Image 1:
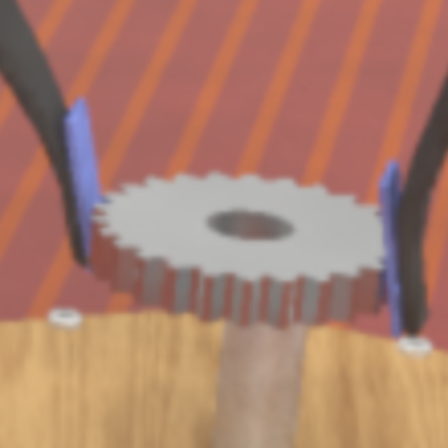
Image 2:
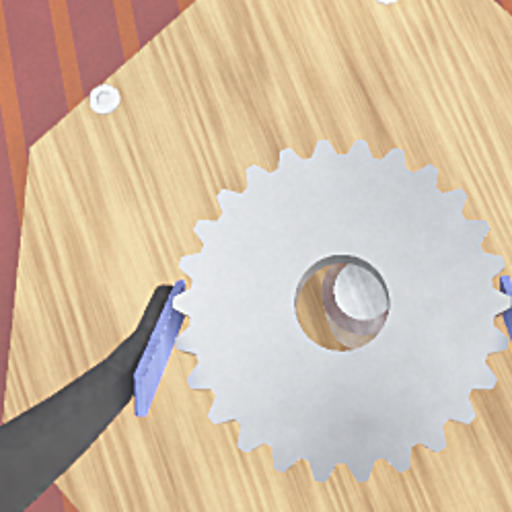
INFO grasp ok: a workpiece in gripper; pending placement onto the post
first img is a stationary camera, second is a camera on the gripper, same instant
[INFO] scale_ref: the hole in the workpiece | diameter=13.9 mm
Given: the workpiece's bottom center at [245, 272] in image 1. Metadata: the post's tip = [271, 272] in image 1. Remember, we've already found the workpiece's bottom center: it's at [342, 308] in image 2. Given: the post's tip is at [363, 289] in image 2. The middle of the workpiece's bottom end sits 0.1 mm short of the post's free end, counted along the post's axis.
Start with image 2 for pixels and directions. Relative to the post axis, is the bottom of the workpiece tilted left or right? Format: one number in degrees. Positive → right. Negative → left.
0
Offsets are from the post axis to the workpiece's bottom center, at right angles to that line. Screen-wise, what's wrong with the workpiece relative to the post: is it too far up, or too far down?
It's too far down on the screen.
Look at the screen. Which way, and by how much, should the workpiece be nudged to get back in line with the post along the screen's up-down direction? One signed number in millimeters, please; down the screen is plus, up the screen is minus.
-2.8 mm
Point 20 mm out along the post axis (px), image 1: [283, 151]
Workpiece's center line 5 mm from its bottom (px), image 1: [248, 242]
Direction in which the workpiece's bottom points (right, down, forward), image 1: [-0.05, 0.92, 0.38]
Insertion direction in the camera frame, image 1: [-0.05, 0.92, 0.38]
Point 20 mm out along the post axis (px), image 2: [364, 269]
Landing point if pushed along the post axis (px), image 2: [342, 308]
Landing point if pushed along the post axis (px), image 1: [244, 273]
